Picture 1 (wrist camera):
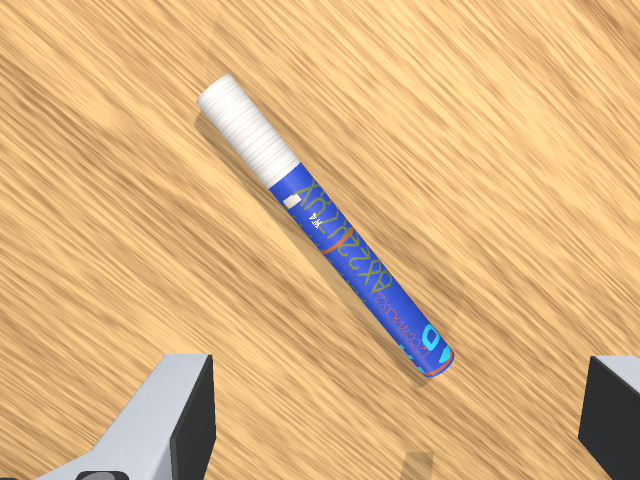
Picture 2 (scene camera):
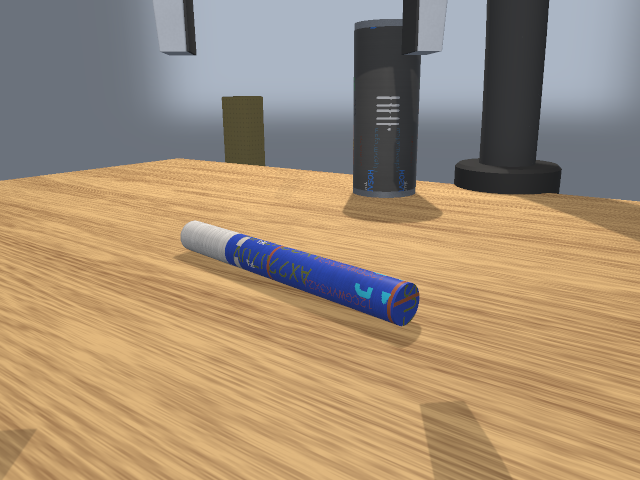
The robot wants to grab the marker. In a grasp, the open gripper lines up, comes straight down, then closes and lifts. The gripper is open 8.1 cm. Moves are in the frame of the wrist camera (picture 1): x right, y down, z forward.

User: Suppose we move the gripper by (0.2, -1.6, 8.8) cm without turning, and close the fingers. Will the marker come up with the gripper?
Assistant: Yes.

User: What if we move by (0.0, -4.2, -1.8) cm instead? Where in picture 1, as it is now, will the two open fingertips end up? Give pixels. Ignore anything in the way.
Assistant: (192, 197) and (636, 201)

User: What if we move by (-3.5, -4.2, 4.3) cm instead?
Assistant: (130, 213) and (392, 215)

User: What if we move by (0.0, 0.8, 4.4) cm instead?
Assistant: (245, 376) and (506, 377)
